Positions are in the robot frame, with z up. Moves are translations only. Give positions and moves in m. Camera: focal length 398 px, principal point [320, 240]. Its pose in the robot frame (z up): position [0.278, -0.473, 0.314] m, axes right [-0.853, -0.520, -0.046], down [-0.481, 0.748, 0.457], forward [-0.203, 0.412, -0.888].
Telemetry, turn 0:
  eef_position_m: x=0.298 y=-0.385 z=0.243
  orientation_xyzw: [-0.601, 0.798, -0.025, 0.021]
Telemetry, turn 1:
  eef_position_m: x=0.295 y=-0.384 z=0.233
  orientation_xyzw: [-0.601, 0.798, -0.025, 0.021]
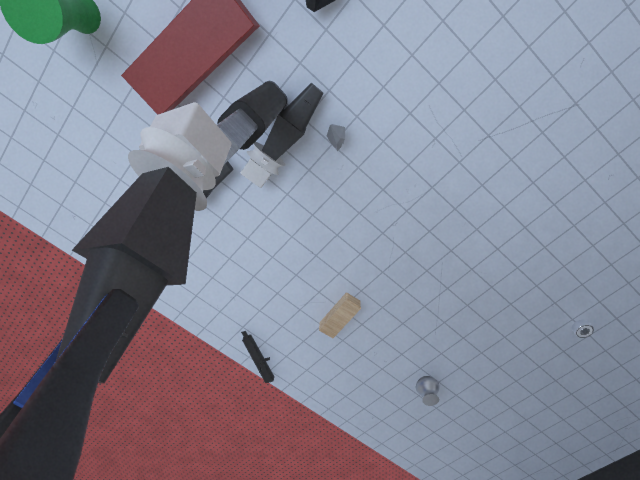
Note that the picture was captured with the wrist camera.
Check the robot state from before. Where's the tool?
x=0.295 y=-0.384 z=0.233
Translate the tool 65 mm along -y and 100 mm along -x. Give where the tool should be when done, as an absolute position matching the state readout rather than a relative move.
x=0.195 y=-0.449 z=0.233
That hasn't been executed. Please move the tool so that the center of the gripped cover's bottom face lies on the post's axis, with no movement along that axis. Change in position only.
x=-0.006 y=0.012 z=0.000
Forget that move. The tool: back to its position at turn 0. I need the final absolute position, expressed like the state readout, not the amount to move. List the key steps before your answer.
Now at x=0.295 y=-0.384 z=0.233
Move by x=0.003 y=-0.001 z=0.010
x: 0.295 + 0.003 = 0.298
y: -0.384 - 0.001 = -0.385
z: 0.233 + 0.010 = 0.243
So: x=0.298 y=-0.385 z=0.243
